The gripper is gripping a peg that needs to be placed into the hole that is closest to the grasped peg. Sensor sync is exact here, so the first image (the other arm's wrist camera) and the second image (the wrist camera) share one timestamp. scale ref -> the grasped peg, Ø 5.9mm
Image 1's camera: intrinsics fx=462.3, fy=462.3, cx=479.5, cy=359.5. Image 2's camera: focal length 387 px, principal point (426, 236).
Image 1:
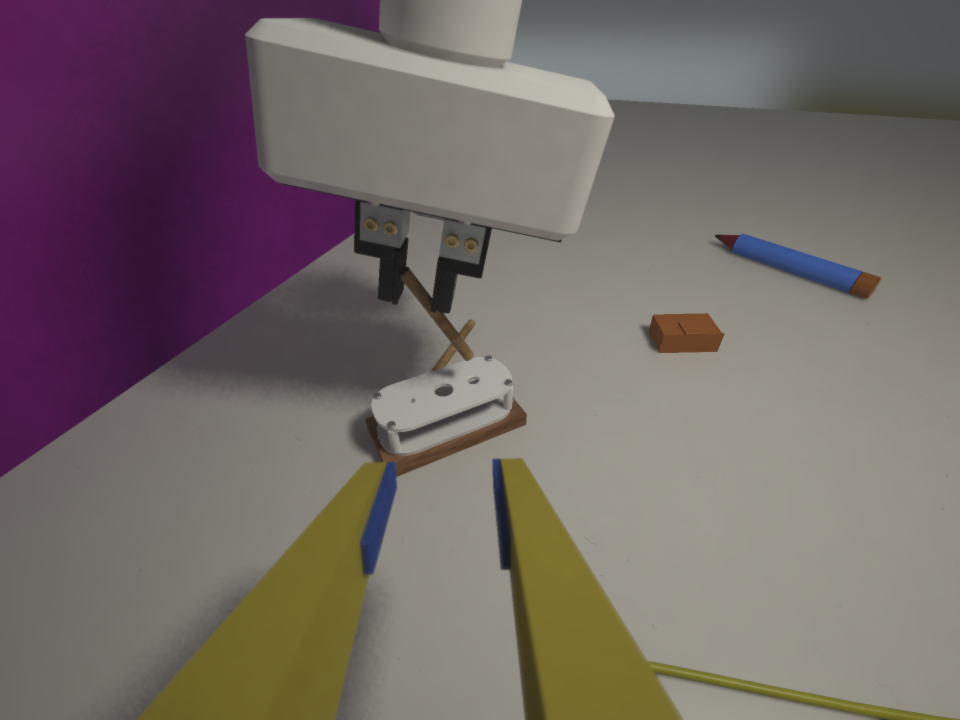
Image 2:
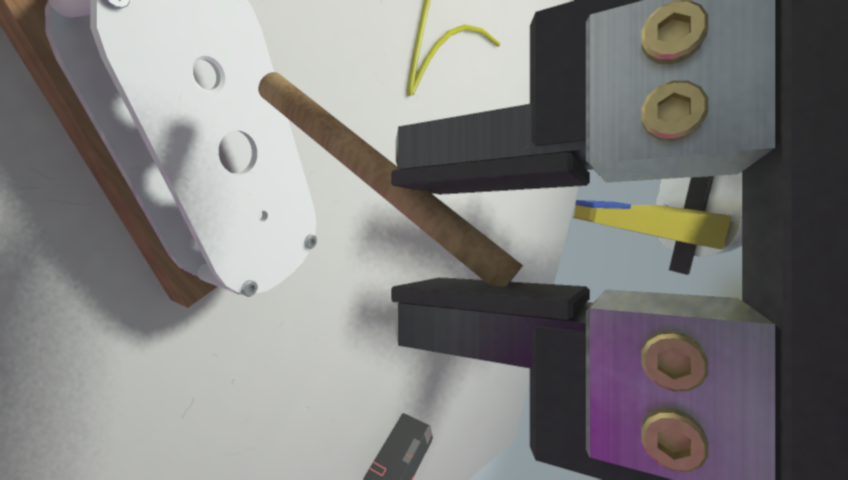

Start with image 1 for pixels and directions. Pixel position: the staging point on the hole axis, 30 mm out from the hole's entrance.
(471, 335)
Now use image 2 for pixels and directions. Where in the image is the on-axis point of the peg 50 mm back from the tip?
(464, 241)
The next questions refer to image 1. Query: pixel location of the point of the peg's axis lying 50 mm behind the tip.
(415, 287)
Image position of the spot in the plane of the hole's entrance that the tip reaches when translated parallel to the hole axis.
(470, 381)
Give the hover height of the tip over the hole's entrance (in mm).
17.7 mm
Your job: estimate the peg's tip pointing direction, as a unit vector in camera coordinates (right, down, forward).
[0.48, 0.63, 0.61]
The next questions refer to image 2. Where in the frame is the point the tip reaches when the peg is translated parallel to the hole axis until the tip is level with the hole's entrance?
(215, 84)
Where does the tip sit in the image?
(271, 86)
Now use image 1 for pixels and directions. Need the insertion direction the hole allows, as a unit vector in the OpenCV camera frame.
[0.01, 0.77, 0.63]
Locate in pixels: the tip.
(469, 356)
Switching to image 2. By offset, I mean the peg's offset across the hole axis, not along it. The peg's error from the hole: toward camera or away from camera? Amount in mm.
Away from camera, 1.2 mm.
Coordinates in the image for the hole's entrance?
(209, 74)
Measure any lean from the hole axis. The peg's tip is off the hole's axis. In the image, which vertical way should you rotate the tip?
Down
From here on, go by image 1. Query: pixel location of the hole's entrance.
(473, 379)
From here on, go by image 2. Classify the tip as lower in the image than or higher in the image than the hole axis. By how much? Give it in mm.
lower, 2.0 mm
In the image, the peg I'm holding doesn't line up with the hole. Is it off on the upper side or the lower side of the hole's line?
lower
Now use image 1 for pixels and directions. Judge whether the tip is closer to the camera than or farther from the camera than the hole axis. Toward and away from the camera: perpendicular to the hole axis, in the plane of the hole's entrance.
closer
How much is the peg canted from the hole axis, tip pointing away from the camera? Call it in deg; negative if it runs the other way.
+4
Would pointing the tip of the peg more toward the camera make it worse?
No
